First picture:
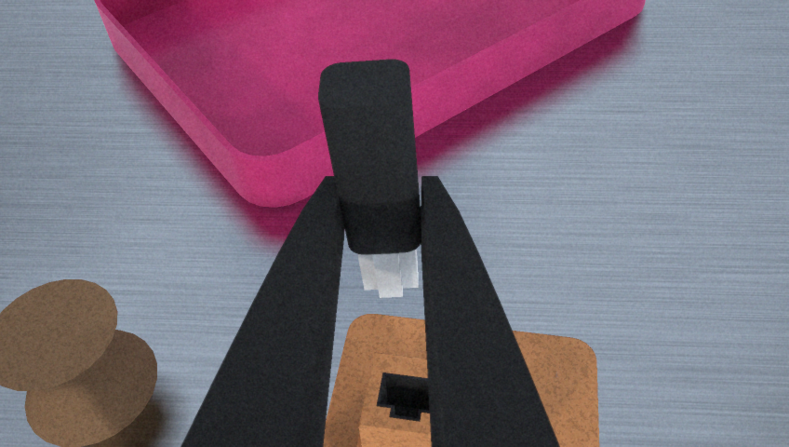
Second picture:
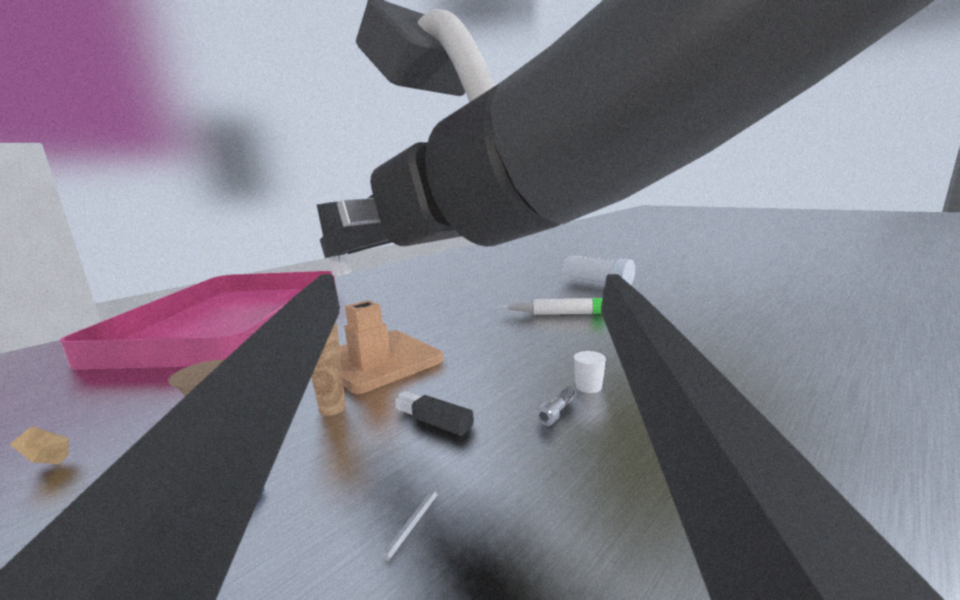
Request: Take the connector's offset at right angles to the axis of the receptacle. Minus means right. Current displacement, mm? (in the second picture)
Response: 11.2 mm
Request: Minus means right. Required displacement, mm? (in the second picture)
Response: -11.2 mm
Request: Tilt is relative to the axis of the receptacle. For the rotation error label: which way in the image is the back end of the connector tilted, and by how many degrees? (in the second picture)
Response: Left, 3°
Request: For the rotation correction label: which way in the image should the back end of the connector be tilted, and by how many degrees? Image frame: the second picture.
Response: Right, 3°
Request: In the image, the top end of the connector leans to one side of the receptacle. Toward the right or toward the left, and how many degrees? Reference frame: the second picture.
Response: Toward the left, 3°
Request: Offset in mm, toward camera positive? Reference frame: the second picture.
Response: -11.7 mm
